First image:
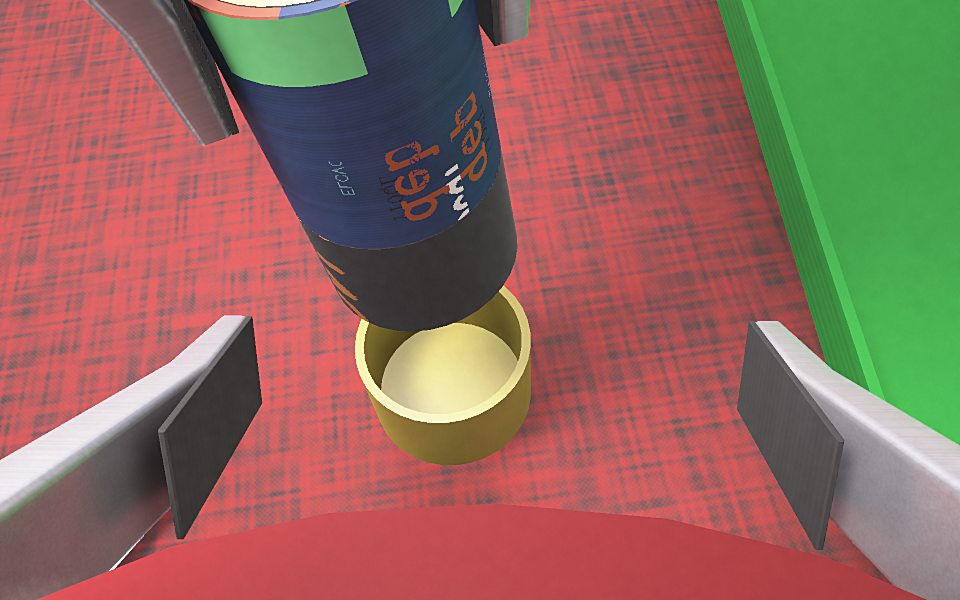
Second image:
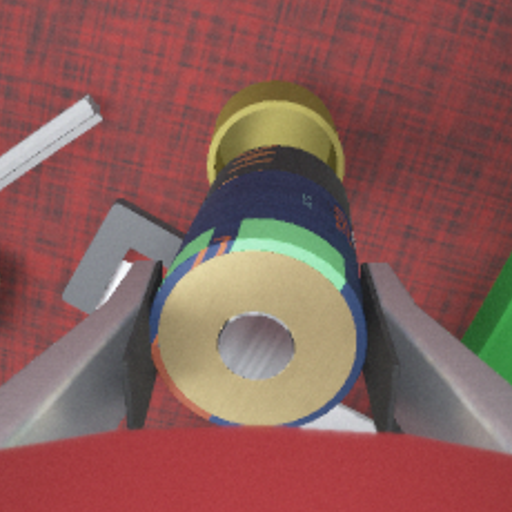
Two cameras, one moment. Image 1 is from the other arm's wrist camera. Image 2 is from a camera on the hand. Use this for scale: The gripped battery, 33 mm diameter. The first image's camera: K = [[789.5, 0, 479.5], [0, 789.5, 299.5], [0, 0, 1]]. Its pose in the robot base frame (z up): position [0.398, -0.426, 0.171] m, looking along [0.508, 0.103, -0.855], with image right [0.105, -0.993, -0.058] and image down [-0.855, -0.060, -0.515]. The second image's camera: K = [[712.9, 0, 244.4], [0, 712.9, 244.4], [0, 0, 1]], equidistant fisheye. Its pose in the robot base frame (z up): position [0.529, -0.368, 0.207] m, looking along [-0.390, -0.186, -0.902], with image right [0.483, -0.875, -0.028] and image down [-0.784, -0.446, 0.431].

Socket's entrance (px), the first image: [442, 340]
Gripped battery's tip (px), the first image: [424, 252]
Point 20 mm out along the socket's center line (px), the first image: [432, 290]
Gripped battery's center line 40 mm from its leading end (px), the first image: [361, 71]
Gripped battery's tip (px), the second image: [277, 215]
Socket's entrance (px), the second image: [275, 167]
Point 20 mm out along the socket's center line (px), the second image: [276, 194]
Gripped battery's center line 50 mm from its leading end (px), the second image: [261, 311]
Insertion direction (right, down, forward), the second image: [0.03, -0.43, 0.90]
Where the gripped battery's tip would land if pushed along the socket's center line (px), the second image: [275, 167]
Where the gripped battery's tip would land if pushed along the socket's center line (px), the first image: [442, 340]
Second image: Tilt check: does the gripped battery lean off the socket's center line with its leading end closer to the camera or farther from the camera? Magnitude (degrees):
Farther, 5 deg
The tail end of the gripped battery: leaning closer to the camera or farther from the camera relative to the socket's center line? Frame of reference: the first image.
Farther
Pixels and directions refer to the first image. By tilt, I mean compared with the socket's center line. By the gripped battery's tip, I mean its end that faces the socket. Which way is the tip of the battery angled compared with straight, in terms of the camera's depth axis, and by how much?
Toward the camera, 4°
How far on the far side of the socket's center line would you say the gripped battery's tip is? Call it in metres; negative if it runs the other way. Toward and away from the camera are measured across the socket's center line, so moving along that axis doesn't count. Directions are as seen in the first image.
0.000
